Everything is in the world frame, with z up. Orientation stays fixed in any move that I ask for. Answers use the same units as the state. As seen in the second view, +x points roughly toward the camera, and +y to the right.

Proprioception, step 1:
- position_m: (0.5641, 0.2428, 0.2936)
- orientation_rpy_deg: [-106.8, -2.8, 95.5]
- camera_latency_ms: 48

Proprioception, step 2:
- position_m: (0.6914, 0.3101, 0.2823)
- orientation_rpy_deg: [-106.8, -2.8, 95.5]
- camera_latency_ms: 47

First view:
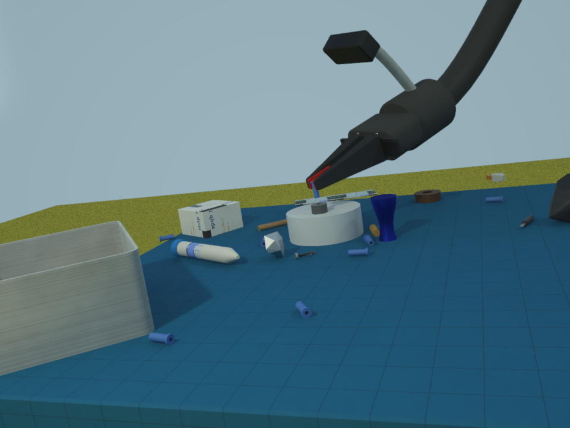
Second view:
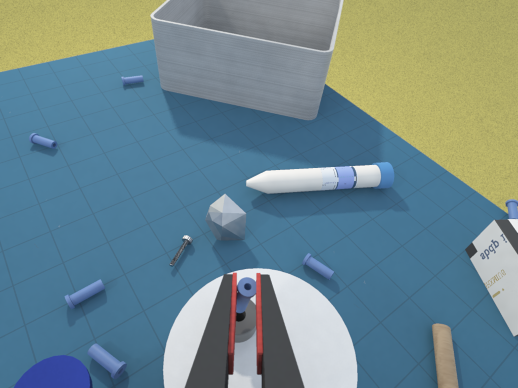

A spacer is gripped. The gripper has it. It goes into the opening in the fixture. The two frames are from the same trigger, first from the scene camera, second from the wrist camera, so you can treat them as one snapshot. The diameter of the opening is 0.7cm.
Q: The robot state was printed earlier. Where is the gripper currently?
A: (0.6914, 0.3101, 0.2823)

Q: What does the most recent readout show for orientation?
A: [-106.8, -2.8, 95.5]

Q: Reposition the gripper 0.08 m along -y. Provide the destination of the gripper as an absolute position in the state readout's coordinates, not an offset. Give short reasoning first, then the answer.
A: Now at (0.6914, 0.3101, 0.2823)
Move by (0.0000, -0.0800, 0.0000)
x: 0.6914 + 0.0000 = 0.6914
y: 0.3101 - 0.0800 = 0.2301
z: 0.2823 + 0.0000 = 0.2823
=> (0.6914, 0.2301, 0.2823)

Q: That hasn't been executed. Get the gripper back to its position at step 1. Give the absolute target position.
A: (0.5641, 0.2428, 0.2936)
